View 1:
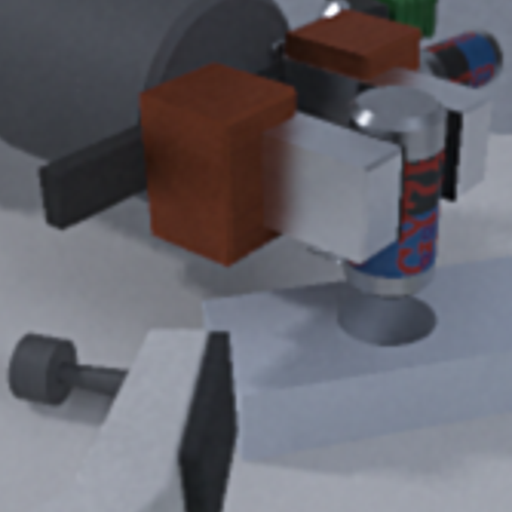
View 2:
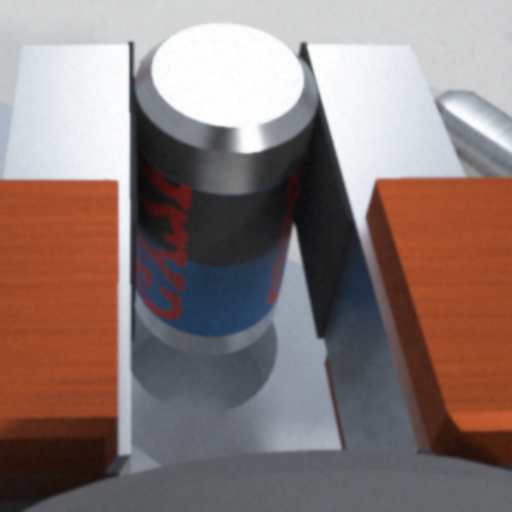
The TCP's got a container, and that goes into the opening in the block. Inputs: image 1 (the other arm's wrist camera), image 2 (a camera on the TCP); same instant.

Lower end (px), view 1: [388, 279]
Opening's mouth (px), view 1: [386, 317]
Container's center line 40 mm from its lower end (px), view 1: [396, 120]
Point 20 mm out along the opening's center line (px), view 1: [390, 245]
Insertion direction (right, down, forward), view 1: [-0.03, 0.82, 0.58]
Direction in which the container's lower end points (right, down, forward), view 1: [-0.03, 0.82, 0.58]
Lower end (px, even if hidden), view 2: [203, 294]
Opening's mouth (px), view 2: [199, 336]
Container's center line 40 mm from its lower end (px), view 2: [224, 97]
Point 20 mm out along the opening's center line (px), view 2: [207, 257]
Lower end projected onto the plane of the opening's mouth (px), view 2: [199, 336]
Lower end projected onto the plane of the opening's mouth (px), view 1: [386, 317]
